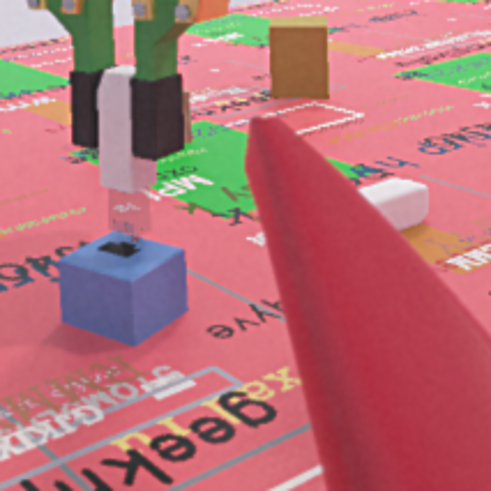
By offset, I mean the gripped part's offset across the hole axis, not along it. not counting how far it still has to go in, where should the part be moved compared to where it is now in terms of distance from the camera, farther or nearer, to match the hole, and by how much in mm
nearer, 7 mm

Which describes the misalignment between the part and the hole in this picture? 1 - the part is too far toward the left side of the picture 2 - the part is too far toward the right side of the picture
2

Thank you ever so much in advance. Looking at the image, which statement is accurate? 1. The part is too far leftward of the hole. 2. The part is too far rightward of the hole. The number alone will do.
2

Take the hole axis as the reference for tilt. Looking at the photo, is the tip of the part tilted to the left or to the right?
To the left.

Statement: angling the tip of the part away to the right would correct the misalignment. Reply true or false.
true
